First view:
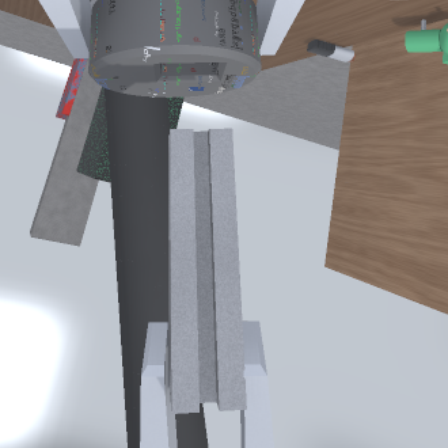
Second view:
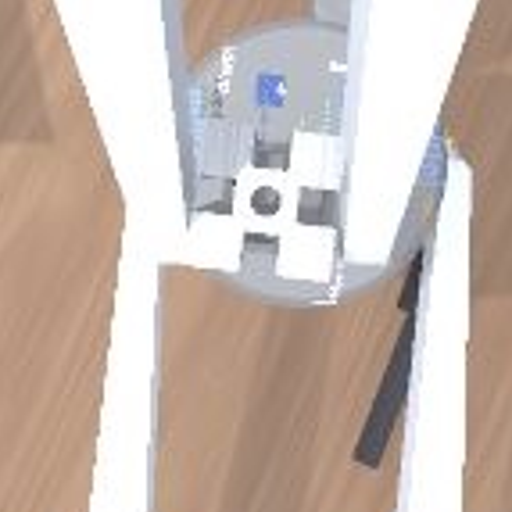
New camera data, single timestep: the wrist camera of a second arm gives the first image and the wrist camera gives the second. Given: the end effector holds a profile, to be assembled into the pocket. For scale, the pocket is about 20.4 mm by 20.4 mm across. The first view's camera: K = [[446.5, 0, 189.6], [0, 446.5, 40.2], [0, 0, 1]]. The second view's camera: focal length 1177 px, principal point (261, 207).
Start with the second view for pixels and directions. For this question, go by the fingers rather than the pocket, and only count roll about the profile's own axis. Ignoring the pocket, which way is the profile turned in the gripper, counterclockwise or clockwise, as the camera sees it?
It's turned clockwise in the gripper.
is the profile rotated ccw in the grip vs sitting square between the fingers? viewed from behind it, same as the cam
no
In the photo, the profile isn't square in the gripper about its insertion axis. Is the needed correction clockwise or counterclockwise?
Counterclockwise
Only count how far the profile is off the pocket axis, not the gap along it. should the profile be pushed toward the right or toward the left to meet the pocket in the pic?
toward the right
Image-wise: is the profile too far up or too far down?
Too far up
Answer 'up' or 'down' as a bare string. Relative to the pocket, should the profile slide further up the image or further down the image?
down
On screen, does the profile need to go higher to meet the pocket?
No
